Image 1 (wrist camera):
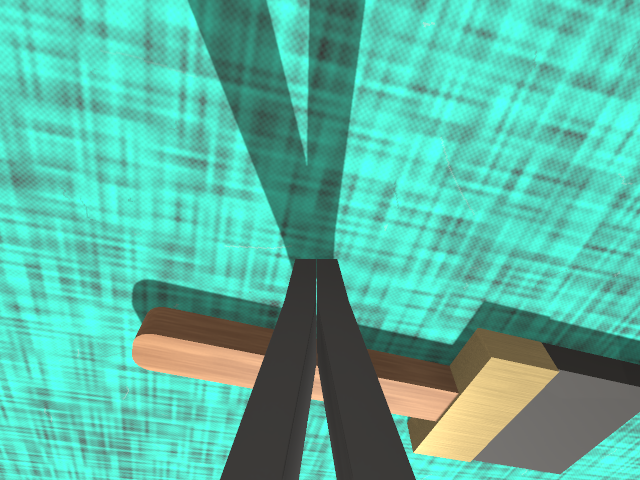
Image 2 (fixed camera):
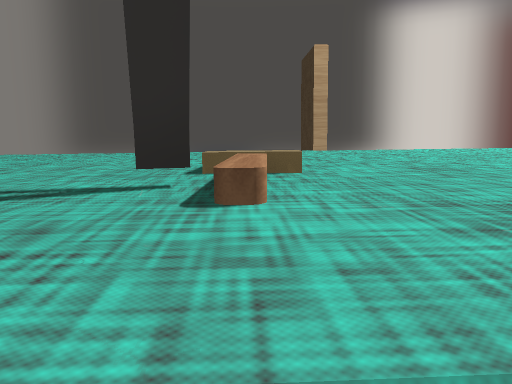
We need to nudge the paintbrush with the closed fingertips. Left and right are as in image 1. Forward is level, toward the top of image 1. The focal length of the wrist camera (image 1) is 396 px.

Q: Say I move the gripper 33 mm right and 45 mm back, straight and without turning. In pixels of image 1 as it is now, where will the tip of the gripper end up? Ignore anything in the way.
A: [407, 384]

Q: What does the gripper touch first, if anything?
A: The paintbrush
